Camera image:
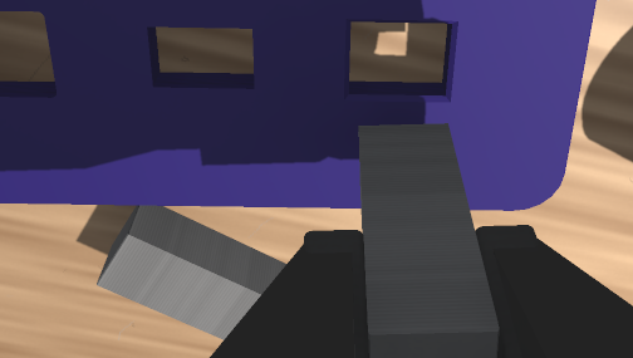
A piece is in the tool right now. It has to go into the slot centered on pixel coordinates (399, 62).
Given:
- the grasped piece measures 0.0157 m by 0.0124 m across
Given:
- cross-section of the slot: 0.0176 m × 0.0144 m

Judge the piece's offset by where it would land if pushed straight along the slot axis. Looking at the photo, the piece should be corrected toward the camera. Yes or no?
Yes

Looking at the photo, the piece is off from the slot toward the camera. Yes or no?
No

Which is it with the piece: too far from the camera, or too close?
Too far from the camera, 15.1 mm.

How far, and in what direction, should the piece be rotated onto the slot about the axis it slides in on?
3 degrees clockwise
